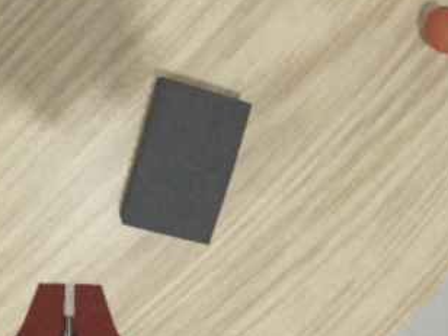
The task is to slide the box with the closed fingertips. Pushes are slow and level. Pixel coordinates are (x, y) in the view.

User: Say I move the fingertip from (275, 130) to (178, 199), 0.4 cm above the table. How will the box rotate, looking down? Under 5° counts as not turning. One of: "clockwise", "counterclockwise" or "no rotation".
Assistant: clockwise

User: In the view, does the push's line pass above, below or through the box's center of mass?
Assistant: Below it

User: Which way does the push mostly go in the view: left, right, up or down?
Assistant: left
